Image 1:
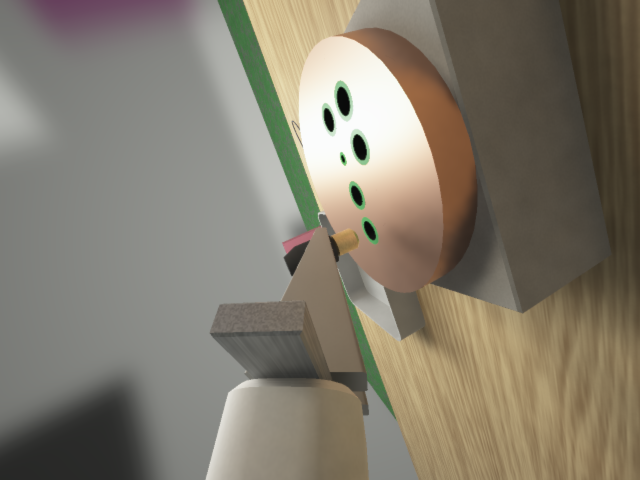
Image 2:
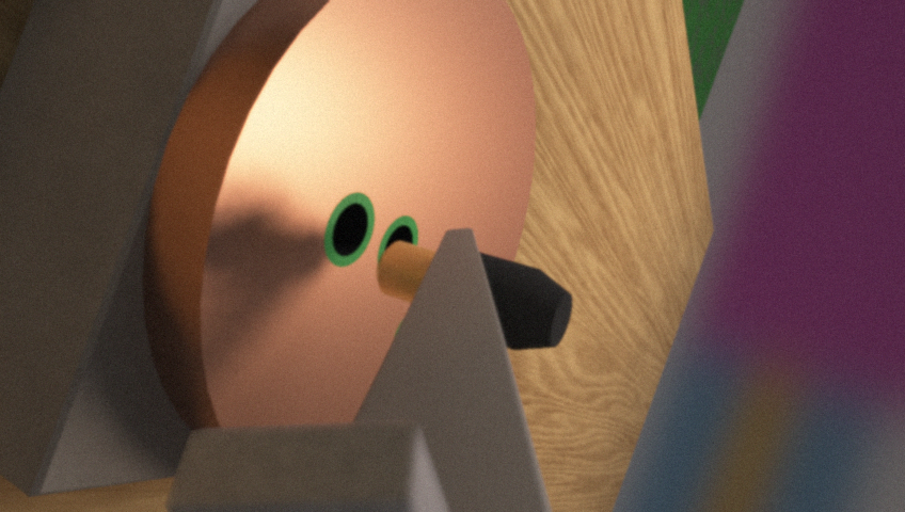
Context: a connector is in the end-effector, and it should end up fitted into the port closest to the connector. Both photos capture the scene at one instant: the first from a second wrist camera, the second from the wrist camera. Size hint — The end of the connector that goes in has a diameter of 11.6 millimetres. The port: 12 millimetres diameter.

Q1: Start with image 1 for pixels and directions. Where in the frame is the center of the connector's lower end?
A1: (355, 237)
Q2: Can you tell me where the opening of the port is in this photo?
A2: (369, 230)
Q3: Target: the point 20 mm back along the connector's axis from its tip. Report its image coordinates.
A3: (321, 251)
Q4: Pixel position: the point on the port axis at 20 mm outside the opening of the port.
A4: (338, 245)
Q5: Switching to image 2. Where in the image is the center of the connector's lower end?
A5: (387, 266)
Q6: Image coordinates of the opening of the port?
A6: (350, 229)
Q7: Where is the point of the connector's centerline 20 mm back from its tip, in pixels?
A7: (471, 292)
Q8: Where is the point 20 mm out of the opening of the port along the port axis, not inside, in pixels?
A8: (427, 256)
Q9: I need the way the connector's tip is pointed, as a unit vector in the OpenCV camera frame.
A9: [-0.87, -0.25, 0.43]
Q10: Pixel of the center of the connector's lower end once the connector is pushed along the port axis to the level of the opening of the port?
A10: (346, 251)
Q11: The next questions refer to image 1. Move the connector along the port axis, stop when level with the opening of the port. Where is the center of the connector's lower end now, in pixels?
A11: (372, 229)
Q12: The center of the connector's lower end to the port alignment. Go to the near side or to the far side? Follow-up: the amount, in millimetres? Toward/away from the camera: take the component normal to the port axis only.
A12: 4.7 mm to the far side
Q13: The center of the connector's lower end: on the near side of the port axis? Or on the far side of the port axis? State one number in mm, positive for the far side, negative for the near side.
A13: -4.7
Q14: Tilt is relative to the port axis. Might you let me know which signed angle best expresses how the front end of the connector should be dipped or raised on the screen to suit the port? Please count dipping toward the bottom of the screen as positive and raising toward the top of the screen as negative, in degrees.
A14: -2°
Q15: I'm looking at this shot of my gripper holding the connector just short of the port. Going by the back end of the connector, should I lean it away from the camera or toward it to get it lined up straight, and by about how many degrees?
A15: Toward the camera, 2°
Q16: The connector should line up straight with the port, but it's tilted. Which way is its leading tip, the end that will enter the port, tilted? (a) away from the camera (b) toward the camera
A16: b
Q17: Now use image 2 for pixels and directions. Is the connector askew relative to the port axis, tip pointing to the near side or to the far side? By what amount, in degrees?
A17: 1 deg to the near side
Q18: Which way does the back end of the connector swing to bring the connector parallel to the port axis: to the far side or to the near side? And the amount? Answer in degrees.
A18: 1 deg to the near side
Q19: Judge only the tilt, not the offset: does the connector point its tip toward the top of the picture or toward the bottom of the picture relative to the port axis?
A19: down
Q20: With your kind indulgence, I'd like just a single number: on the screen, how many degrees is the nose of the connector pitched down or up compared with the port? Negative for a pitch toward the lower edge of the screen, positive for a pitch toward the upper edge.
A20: -2°
